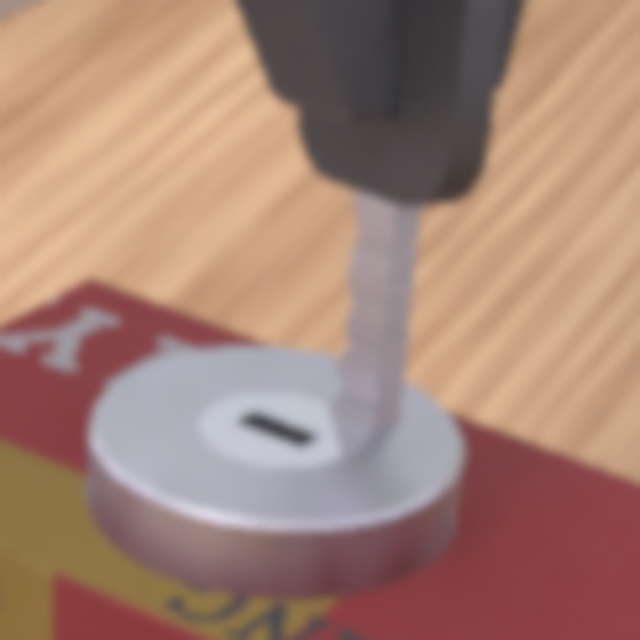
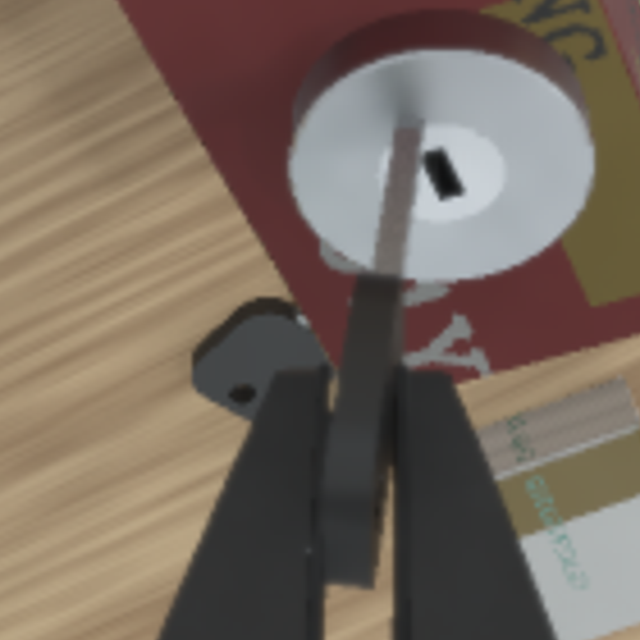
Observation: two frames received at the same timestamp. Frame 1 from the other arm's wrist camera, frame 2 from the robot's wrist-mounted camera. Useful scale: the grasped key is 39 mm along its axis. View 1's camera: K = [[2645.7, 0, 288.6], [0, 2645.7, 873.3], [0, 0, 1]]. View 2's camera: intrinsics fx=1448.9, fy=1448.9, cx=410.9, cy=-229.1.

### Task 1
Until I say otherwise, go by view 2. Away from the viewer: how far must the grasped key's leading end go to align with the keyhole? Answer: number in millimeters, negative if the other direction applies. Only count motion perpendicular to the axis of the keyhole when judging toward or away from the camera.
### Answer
6.9
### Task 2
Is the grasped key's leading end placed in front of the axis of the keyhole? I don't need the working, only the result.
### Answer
Yes
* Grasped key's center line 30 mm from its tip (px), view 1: (397, 46)
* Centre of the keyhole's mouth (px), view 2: (441, 173)
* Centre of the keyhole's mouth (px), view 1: (277, 429)
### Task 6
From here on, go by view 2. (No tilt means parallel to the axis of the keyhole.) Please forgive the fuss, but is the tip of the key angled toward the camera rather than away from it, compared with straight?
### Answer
Yes
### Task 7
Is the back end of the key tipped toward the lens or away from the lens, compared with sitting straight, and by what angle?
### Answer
Away from the lens, 10°
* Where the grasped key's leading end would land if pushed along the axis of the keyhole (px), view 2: (411, 118)
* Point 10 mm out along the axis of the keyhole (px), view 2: (445, 253)
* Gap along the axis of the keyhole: 0.6 mm
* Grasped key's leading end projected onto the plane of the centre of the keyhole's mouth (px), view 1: (358, 459)
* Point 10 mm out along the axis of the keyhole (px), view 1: (286, 311)
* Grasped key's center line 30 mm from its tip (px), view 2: (364, 437)
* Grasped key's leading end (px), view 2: (412, 123)
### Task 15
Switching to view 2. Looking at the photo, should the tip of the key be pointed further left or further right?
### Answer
It should be pointed further left.
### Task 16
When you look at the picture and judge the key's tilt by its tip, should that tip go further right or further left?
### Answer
The tip should go further left.
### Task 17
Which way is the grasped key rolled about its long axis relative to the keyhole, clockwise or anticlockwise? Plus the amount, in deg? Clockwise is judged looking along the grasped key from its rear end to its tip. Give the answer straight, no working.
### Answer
Clockwise, 22 degrees
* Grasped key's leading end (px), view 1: (359, 452)
